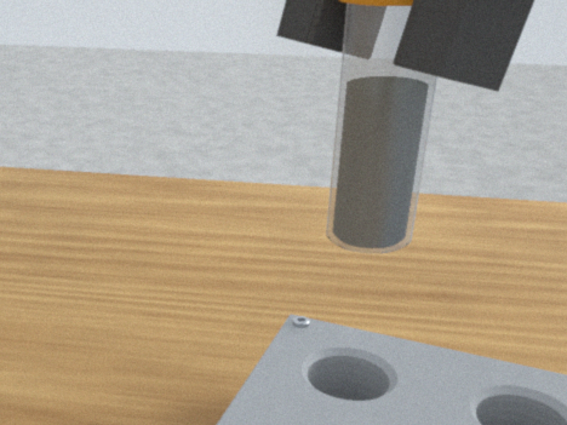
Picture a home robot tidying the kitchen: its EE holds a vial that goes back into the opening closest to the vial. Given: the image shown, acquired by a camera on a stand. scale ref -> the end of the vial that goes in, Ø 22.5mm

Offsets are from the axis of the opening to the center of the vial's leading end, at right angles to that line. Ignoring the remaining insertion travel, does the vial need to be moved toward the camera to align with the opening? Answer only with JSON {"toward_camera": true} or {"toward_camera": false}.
{"toward_camera": false}
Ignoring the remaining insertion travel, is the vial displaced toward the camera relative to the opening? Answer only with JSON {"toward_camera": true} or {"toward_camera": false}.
{"toward_camera": true}
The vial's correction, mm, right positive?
0.8 mm
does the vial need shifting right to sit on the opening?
yes
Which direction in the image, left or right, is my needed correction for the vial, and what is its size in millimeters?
Right, 0.8 mm
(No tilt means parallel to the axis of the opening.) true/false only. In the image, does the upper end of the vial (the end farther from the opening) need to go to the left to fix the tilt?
false
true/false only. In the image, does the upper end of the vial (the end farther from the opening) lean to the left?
true
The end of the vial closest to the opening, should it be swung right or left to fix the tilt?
It should be swung left.
